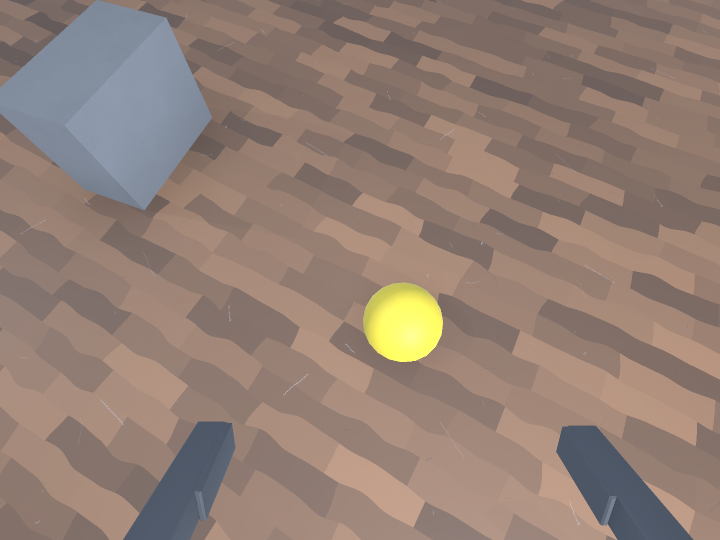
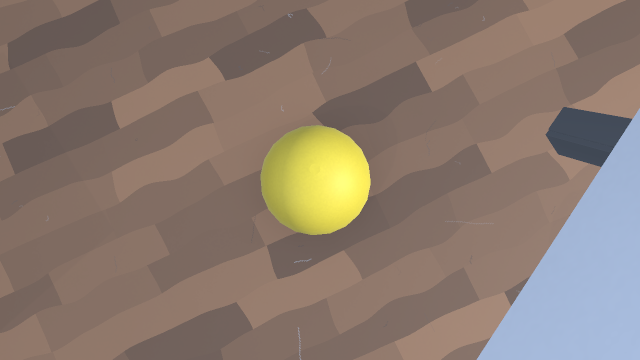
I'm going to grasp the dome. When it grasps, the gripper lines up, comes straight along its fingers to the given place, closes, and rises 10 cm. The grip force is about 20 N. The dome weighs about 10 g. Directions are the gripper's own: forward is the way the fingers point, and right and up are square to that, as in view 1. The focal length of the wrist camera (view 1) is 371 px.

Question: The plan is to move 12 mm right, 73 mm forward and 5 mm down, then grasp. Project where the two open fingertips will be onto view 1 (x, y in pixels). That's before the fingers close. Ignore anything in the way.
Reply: (310, 324) and (504, 326)

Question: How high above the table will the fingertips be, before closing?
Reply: 14 mm

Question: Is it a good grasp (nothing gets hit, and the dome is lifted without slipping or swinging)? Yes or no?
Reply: No
